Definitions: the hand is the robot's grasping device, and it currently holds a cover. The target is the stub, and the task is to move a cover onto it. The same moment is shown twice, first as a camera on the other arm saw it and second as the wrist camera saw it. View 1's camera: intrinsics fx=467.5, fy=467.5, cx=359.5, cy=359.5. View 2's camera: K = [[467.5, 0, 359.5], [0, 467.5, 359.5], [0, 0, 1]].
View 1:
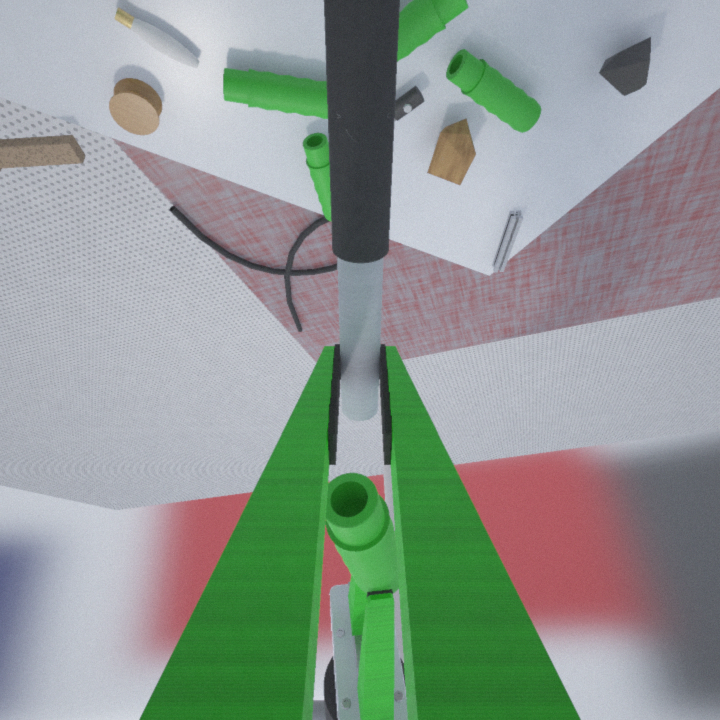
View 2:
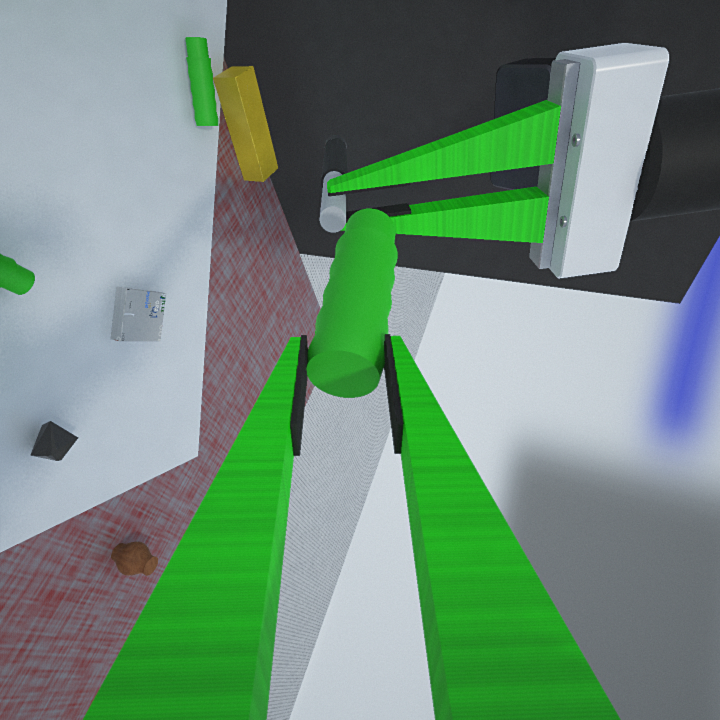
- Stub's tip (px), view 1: [359, 408]
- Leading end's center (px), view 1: [349, 498]
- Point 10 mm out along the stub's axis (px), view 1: [359, 431]
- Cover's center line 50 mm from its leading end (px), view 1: [373, 555]
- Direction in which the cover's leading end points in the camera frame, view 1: [-0.17, -0.66, -0.73]
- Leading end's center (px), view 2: [370, 230]
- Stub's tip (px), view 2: [332, 219]
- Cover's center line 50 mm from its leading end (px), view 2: [352, 324]
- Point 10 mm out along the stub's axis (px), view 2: [332, 228]
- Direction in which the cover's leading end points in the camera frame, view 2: [0.12, -0.74, 0.66]
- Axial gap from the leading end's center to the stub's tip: 24.6 mm
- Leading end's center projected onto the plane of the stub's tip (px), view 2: [367, 207]
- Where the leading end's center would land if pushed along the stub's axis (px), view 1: [348, 445]
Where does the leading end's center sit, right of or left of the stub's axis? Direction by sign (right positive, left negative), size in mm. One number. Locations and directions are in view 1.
-3.5
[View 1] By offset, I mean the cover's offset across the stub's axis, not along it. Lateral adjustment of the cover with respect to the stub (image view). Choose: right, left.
Right
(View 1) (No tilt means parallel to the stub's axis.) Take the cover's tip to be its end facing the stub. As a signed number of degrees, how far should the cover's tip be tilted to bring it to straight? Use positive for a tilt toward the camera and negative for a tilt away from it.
-10°
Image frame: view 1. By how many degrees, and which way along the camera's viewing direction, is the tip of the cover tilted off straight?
10° toward the camera
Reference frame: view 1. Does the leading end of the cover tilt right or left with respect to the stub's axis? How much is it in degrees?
Left, 10 degrees
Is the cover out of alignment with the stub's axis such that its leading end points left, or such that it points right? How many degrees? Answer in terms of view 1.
Left, 10 degrees
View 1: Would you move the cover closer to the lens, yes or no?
No
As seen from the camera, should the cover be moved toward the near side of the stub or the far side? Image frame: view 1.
far
